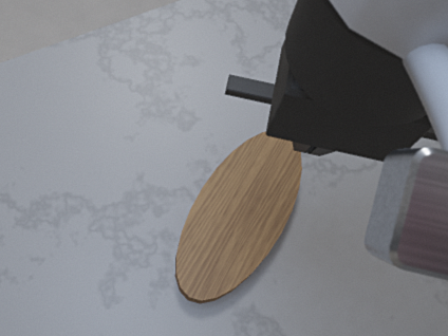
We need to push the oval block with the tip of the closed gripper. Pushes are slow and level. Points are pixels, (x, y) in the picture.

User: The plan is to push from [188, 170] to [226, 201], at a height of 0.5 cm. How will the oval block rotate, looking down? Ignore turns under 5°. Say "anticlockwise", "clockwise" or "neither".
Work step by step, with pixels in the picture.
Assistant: In the picture, it goes mostly right.
The center of mass is at [239, 212].
The push's line passes through the center of mass.
Pushing right, through the center of mass, slides it with almost no turn.
Answer: neither
